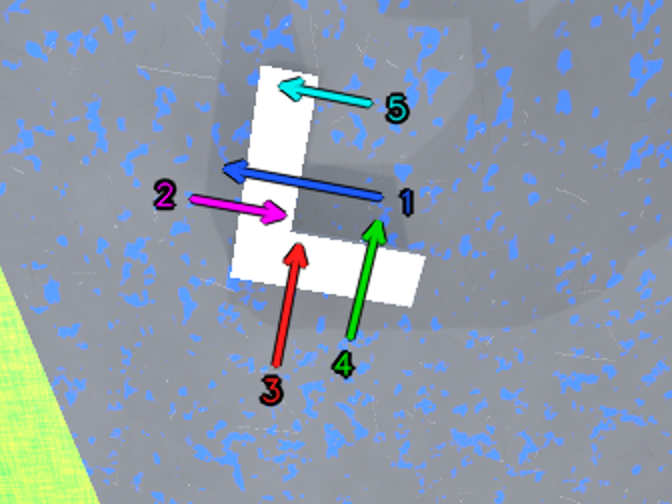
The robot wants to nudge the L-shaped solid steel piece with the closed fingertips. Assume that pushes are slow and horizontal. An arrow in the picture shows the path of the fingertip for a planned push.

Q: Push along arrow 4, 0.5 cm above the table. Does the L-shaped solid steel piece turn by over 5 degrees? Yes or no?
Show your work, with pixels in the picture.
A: The push goes from (350, 336) to (377, 223).
In the picture, it goes mostly up.
The center of mass is at (304, 220).
The push's line passes right of the center of mass.
Pushing up, right of the center of mass, turns it counterclockwise.
Answer: Yes
